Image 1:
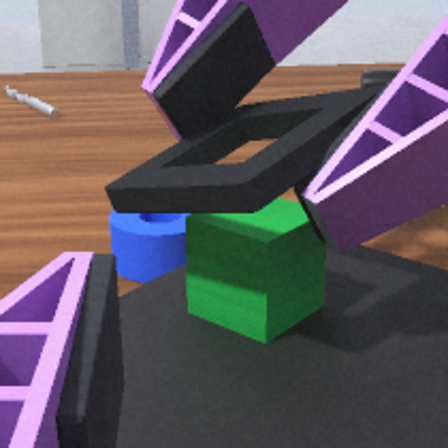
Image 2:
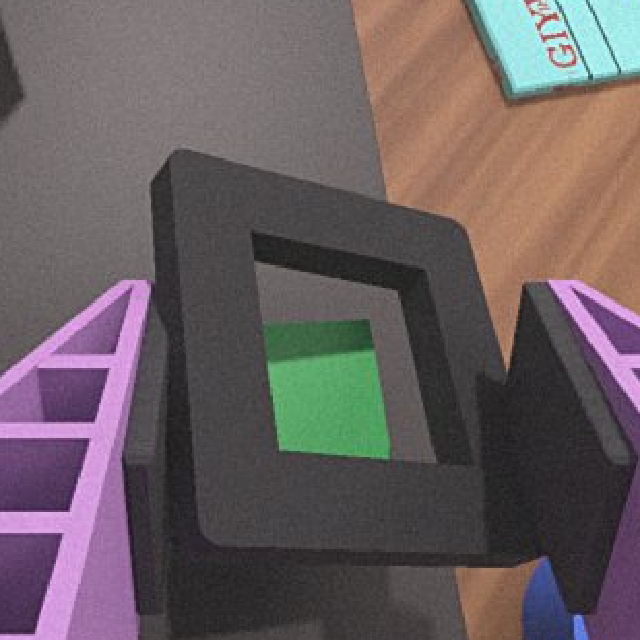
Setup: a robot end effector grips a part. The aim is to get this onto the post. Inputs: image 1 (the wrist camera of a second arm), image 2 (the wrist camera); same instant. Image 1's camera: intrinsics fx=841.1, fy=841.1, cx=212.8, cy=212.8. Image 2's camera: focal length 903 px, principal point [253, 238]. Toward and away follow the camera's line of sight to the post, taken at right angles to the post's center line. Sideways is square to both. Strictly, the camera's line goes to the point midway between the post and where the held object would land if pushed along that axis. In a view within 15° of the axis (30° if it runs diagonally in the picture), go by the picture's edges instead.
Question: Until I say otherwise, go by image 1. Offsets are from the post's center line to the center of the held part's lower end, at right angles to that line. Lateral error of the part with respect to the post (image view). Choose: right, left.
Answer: Left
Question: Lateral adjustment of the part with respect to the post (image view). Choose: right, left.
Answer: Right
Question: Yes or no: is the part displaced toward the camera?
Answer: Yes
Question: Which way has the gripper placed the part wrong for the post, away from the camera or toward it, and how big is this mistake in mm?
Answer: Toward the camera, 1.5 mm.
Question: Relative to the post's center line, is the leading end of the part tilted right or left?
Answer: Right
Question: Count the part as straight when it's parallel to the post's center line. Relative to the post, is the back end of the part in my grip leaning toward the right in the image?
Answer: No
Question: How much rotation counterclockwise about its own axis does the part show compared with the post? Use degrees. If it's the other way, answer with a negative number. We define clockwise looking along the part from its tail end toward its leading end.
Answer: -6
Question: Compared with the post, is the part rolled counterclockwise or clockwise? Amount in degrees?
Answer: 6° clockwise
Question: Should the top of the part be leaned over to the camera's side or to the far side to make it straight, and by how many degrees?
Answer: To the camera's side, 2 degrees.
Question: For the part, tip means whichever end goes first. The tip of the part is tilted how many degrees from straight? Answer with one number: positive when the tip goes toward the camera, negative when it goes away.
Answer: +2°
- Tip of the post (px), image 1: [257, 213]
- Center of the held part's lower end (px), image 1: [251, 163]
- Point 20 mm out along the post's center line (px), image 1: [258, 108]
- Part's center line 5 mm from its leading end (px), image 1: [241, 138]
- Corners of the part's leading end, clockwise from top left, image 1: [111, 213], [248, 127], [398, 110], [255, 214]
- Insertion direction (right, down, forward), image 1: [0.01, 0.93, 0.37]
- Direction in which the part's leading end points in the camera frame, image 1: [0.35, 0.88, 0.31]
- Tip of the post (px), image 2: [303, 405]
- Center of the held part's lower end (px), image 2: [332, 368]
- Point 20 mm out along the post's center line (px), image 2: [371, 365]
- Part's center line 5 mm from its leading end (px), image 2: [361, 347]
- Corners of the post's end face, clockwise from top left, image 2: [211, 327], [368, 319], [396, 484], [230, 502]
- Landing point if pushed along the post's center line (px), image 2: [301, 388]
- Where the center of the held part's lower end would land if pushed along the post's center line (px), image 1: [250, 216]
